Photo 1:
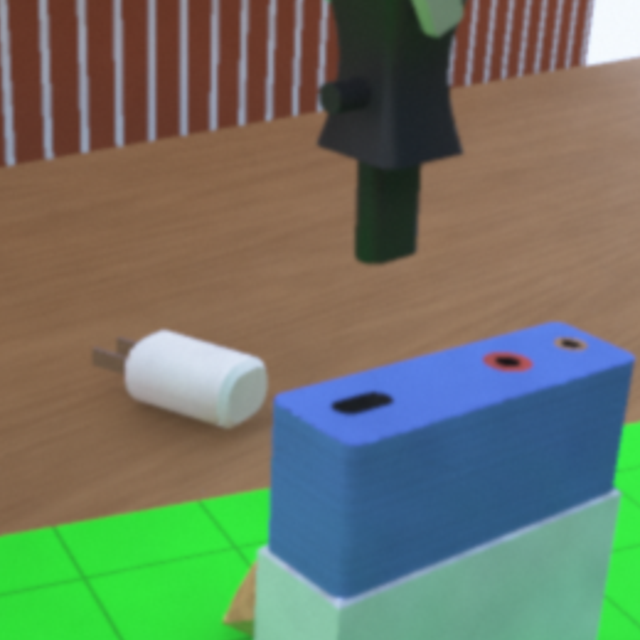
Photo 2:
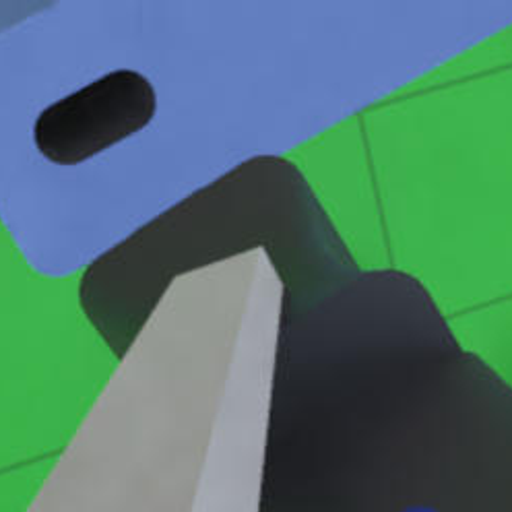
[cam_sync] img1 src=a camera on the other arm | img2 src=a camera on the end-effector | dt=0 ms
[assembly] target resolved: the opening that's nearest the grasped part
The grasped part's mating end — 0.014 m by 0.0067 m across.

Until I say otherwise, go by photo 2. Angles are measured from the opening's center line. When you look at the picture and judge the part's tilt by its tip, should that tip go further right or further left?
The tip should go further left.
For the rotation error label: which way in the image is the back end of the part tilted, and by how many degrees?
Left, 2.1°
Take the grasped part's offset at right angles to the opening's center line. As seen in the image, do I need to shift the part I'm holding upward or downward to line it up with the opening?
upward
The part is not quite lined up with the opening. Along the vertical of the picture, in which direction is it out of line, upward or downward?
Downward
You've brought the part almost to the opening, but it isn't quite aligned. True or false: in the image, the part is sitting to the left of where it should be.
False
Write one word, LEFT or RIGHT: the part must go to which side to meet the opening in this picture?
LEFT
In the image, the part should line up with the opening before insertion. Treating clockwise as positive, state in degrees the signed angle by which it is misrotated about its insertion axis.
-4.6°
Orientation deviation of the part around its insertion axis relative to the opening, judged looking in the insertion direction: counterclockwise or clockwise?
counterclockwise
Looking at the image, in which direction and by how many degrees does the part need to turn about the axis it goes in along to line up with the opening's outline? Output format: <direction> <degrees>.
clockwise 4.6
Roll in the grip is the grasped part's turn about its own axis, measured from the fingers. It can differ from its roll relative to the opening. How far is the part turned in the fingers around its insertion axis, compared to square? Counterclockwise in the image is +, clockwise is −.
4.6°
